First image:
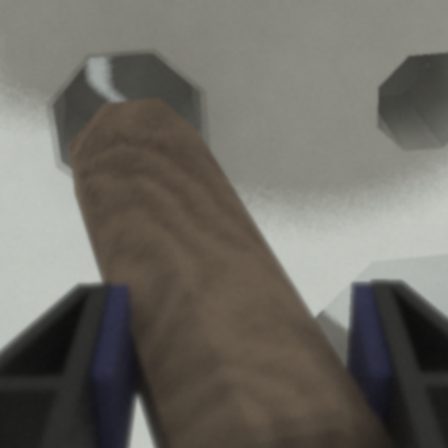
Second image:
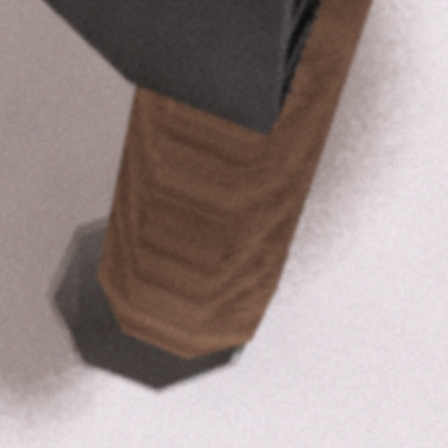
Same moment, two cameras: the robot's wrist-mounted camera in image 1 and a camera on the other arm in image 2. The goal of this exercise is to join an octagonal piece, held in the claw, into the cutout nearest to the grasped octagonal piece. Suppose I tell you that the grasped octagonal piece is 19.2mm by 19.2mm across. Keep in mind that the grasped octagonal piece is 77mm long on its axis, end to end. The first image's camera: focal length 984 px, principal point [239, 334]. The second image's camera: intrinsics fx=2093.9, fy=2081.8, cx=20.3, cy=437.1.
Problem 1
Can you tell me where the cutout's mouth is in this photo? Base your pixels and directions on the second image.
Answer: [155, 294]
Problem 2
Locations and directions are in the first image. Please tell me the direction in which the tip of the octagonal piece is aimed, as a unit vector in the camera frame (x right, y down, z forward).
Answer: [-0.27, -0.54, 0.80]
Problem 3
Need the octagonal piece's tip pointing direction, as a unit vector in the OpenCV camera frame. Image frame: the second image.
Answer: [-0.08, 0.51, 0.86]
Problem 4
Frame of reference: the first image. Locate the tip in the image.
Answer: [134, 159]
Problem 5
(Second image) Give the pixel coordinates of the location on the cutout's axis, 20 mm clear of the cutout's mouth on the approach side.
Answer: [167, 210]
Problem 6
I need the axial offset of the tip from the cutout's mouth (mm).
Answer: 4 mm
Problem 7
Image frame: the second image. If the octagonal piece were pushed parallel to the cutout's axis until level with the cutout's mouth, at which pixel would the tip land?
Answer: [183, 303]
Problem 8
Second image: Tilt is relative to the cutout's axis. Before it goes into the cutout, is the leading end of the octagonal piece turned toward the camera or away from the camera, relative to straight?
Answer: toward
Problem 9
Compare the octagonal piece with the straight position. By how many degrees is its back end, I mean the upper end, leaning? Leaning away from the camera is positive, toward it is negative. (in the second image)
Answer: +8°
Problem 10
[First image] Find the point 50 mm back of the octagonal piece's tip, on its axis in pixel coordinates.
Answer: [217, 340]
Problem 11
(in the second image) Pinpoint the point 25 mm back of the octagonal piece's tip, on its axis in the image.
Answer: [221, 153]
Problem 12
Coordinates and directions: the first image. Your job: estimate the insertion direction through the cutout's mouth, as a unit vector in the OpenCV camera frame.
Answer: [-0.12, -0.54, 0.83]
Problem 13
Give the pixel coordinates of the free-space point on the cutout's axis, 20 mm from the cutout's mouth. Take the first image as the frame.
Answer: [133, 184]
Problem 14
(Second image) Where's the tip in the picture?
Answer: [185, 288]
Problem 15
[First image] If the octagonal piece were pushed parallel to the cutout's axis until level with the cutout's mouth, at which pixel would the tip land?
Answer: [134, 150]
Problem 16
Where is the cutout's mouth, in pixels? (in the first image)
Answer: [130, 129]
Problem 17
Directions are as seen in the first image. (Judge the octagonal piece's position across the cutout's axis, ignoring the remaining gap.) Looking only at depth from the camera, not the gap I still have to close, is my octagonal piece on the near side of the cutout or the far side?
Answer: It's on the far side.
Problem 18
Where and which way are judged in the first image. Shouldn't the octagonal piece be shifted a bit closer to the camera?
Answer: Yes
